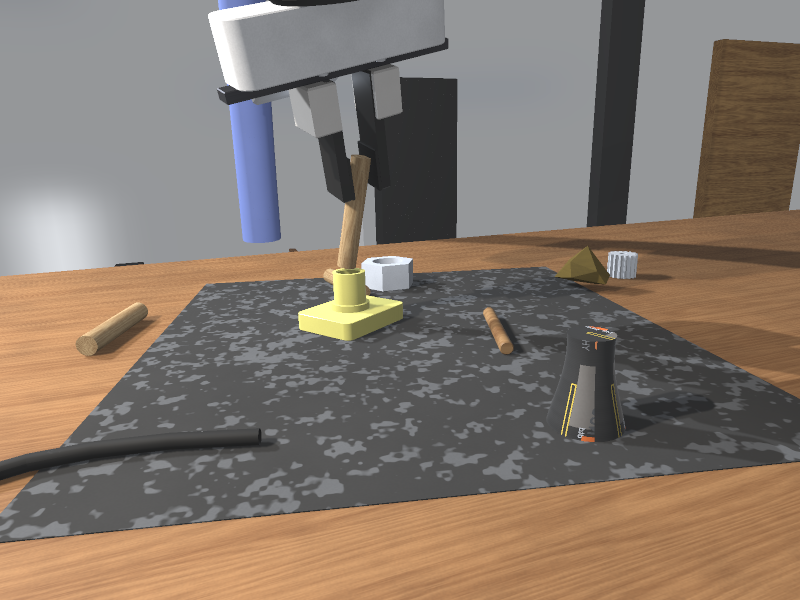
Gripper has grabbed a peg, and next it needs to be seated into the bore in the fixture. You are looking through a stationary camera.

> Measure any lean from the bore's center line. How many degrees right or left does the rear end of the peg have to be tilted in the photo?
10° left.

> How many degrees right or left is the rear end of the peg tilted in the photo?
10° right.

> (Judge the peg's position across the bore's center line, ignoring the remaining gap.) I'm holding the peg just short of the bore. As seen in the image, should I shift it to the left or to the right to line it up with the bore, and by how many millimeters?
To the right, 1 mm

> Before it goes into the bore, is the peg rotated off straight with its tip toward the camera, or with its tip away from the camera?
It's rotated with its tip away from the camera.
